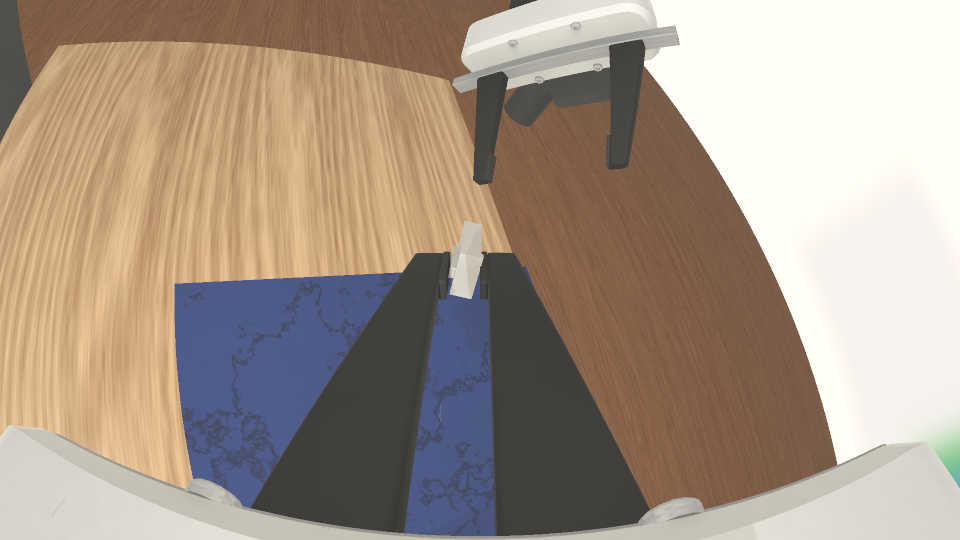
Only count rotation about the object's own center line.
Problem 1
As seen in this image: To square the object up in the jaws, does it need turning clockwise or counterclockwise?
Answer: counterclockwise

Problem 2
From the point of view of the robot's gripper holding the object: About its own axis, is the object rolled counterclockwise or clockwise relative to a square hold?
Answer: clockwise

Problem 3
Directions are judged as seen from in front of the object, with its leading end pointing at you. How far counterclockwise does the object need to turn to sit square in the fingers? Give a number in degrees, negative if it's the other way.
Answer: -15

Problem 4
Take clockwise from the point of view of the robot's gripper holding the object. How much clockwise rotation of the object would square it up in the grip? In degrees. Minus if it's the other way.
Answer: -15
